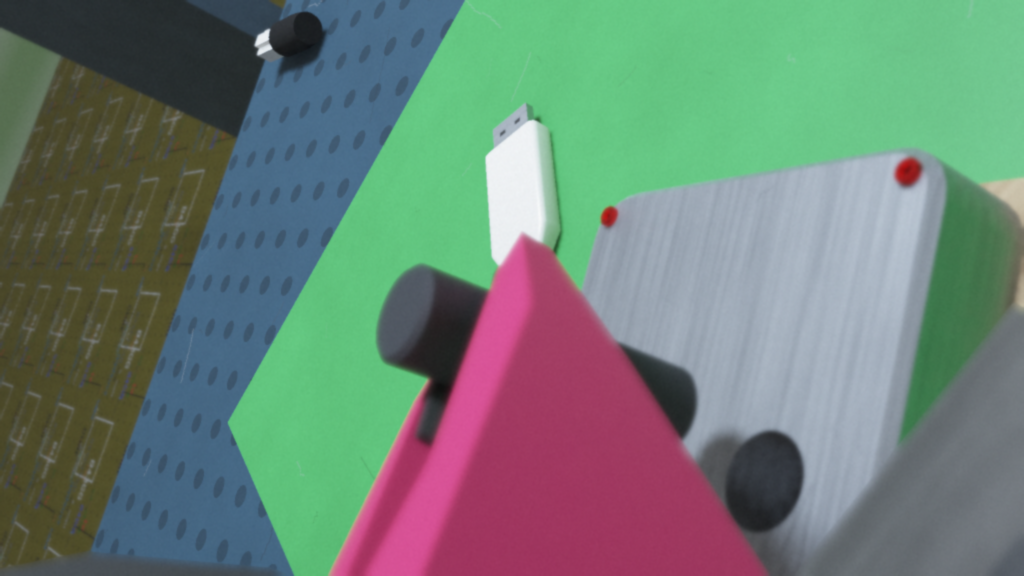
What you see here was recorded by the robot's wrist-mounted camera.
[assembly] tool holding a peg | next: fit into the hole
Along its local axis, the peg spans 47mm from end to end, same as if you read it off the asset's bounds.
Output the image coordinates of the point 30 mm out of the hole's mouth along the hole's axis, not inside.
[611, 426]

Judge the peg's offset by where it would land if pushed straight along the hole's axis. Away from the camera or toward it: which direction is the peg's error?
Away from the camera.

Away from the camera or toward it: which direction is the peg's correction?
Toward the camera.

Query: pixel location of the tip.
[668, 412]

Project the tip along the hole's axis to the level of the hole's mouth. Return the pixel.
[731, 436]

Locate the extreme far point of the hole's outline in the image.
[728, 467]

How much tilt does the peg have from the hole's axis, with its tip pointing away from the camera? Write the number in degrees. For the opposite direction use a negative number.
-1

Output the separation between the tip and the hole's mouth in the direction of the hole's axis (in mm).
13.5 mm

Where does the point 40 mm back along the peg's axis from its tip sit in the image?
[446, 329]

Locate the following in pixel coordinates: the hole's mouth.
[763, 480]

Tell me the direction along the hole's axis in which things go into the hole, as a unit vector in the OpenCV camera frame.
[0.80, 0.33, 0.50]

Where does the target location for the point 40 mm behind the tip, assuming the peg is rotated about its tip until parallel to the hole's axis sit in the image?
[449, 328]

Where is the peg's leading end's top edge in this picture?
[682, 373]
